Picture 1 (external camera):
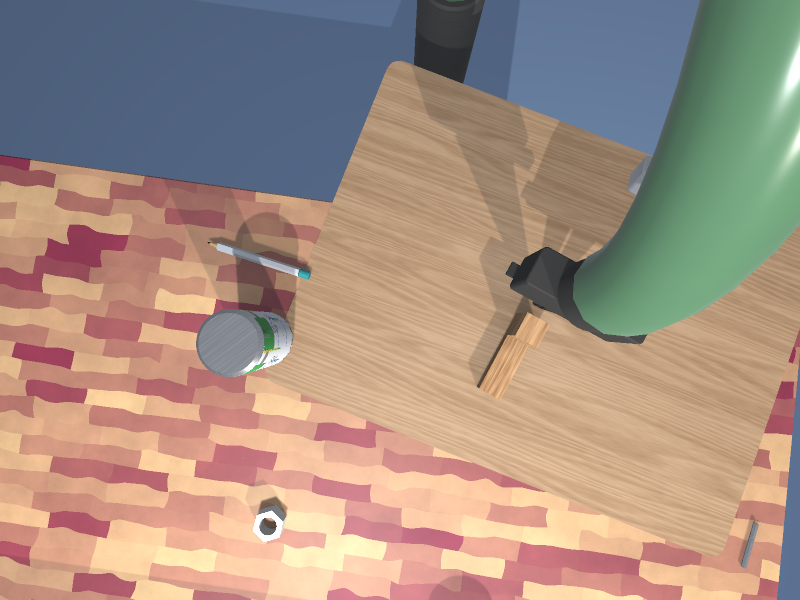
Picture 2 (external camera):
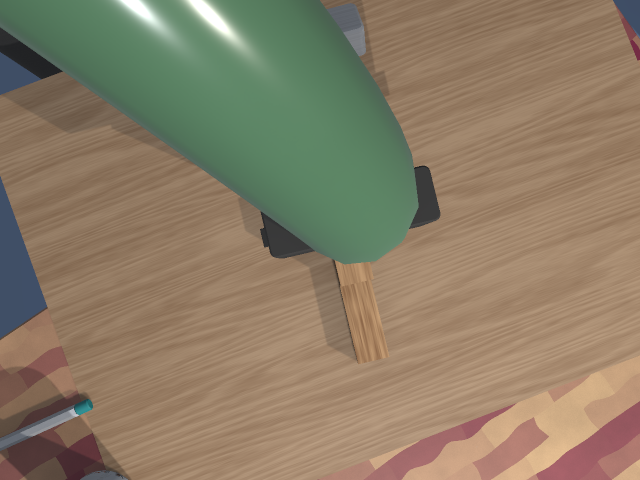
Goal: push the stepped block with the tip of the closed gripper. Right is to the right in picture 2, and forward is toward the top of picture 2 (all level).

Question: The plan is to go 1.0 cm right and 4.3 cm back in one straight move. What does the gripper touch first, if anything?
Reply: The stepped block
